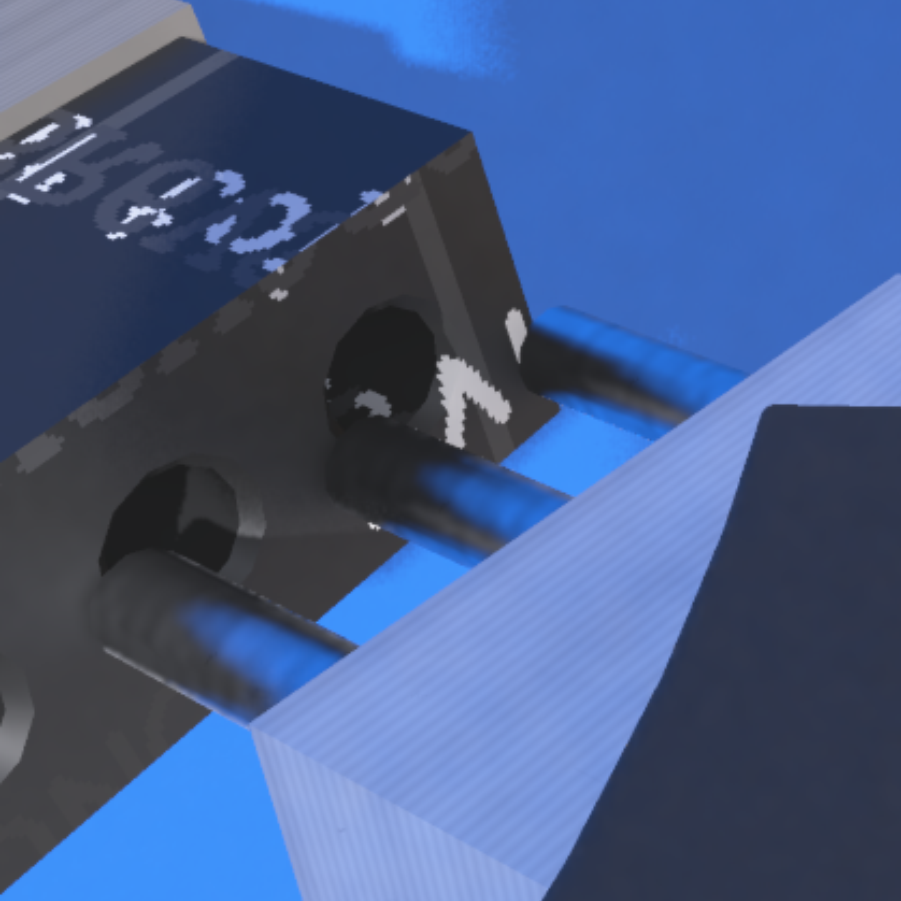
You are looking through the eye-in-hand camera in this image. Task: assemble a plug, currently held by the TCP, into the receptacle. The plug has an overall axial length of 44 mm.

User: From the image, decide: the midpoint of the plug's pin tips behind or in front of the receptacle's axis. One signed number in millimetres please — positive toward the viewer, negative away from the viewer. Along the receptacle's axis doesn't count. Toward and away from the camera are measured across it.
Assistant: -6.9
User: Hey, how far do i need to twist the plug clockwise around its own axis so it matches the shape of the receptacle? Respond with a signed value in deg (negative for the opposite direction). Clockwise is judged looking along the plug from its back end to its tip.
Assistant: -9
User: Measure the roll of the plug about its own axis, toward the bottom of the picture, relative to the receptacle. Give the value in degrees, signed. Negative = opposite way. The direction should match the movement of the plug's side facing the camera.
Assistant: -9
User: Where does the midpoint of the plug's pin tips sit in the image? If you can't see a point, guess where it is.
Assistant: (367, 464)
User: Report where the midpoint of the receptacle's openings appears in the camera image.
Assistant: (185, 542)
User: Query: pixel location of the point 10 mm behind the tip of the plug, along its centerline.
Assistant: (529, 535)
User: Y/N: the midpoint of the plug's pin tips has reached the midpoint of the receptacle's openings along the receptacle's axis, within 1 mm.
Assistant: Yes
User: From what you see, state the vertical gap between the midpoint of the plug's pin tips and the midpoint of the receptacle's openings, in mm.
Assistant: 0.2
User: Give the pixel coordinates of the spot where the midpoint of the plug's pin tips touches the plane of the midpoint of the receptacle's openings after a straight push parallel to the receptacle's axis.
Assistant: (365, 463)
